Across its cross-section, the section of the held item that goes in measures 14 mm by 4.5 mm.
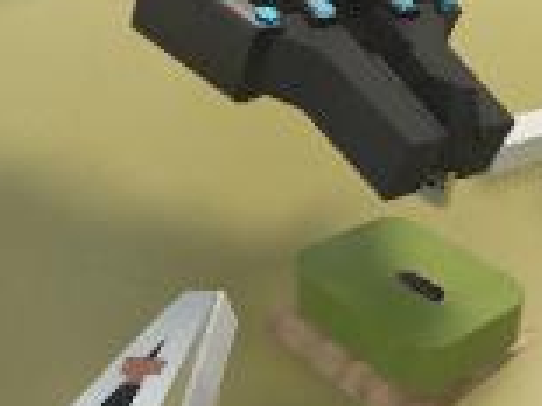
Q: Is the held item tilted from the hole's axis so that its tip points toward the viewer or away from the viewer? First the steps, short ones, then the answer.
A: If it were straight, the held item would be seen about 62° from end-on
It's seen about 71° from end-on
Its rear end leans 71 - 62 = 9° away from the viewer, so its tip points toward the viewer
=> toward

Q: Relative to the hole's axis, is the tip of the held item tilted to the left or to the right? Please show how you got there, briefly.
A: Tip at (424, 196)
20 mm back along its center line: (443, 109)
If it were straight, that would be at (430, 111)
The difference has a component of 13.0 px to the right
At about 4.71 px/mm, that's 13.0 / 4.71 = 2.8 mm
Its rear end leans asin(2.8 / 20) = 8° that way, so its tip points to the left
=> left

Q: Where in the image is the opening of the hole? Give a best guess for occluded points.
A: (422, 285)

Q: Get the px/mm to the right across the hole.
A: 4.2

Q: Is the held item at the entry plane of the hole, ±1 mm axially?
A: no

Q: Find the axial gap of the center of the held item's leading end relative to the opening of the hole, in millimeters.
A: 23.9 mm

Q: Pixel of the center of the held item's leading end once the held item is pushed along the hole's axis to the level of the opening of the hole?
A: (419, 286)
